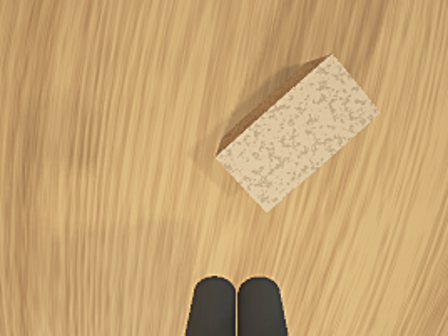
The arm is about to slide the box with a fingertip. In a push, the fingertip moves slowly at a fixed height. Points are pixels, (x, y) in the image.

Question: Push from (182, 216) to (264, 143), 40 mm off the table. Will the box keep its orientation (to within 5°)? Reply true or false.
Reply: true
